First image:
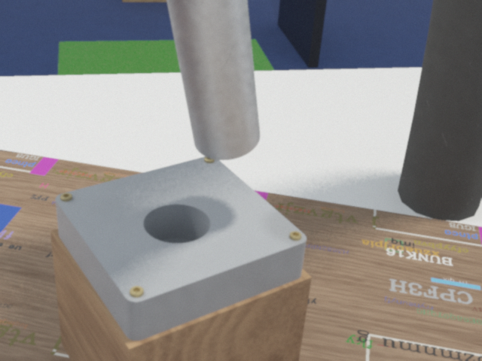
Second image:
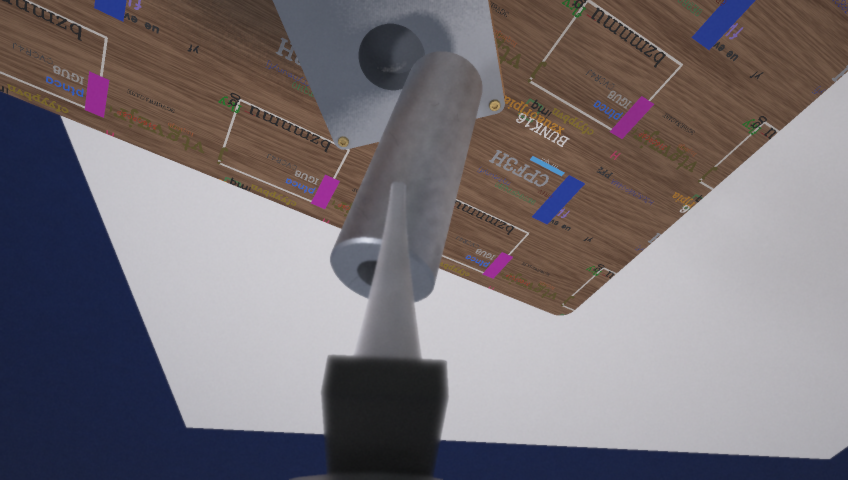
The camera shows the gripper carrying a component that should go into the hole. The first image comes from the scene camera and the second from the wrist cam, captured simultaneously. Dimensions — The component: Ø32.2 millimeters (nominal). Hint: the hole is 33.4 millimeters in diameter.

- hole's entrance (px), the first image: [177, 223]
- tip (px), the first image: [227, 137]
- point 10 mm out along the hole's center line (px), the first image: [177, 206]
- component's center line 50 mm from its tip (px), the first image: [214, 50]
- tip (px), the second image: [445, 86]
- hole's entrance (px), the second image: [391, 58]
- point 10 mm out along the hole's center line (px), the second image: [390, 66]
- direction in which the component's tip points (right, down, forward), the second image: [0.21, -0.75, 0.63]
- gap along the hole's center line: 44 mm
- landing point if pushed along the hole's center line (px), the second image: [441, 50]
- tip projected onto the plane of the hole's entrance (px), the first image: [222, 212]
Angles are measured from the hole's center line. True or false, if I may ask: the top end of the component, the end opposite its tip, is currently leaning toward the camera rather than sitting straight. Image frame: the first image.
True
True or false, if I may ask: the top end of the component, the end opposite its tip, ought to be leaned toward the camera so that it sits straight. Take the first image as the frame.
False
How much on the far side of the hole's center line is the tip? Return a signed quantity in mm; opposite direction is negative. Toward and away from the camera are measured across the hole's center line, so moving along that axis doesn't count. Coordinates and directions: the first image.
11
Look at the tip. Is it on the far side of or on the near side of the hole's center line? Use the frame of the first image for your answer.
far side
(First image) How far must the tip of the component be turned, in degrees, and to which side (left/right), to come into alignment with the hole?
9.4 degrees, left
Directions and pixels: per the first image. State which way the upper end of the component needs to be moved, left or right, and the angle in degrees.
Right, 9.4 degrees
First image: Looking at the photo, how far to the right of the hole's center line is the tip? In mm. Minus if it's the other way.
23
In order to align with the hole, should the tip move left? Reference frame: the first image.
yes
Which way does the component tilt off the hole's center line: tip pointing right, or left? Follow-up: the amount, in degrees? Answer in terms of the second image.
right, 12.3 deg
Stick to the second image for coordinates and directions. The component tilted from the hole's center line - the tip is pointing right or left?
right
